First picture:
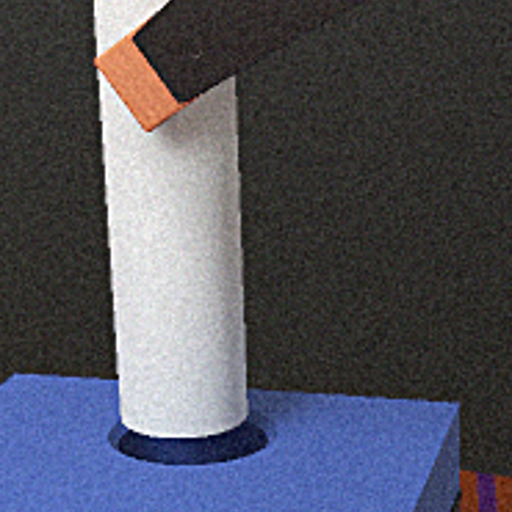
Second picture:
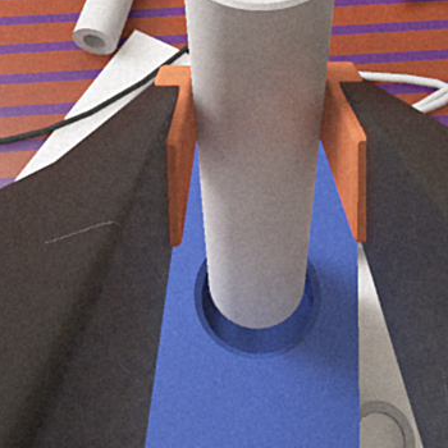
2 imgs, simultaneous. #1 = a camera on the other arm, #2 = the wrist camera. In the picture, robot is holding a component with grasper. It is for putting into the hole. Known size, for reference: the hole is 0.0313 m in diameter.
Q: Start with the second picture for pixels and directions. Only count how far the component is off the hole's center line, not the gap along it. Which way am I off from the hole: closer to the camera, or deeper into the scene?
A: Deeper into the scene.
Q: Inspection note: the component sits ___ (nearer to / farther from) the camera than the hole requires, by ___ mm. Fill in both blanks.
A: Farther from, 1.5 mm
